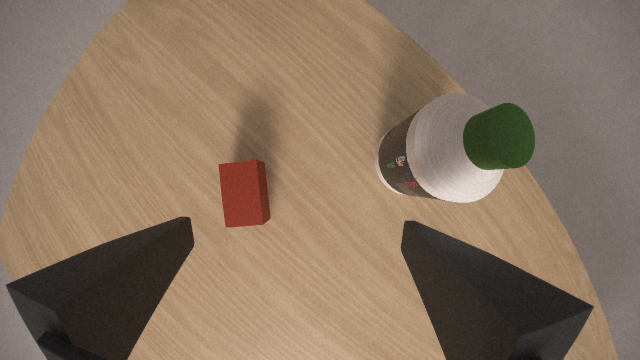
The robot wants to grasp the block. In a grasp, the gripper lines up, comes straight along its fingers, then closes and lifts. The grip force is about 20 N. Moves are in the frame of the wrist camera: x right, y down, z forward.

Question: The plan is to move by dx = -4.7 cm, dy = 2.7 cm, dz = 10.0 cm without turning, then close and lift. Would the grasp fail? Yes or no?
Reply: Yes

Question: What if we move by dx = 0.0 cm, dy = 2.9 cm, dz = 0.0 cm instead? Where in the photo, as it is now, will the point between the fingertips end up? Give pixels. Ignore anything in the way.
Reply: [294, 290]

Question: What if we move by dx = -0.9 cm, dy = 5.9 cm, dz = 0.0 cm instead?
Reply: [281, 338]

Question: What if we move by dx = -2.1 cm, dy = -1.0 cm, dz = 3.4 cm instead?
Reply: [265, 207]

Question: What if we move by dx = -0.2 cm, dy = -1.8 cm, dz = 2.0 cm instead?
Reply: [294, 196]

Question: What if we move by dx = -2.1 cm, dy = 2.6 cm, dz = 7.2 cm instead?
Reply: [276, 250]

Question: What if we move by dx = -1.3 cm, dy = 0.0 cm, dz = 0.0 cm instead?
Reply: [268, 235]

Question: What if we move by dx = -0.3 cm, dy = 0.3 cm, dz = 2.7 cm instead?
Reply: [294, 231]

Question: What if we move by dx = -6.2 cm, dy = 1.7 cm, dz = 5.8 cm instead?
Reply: [219, 239]
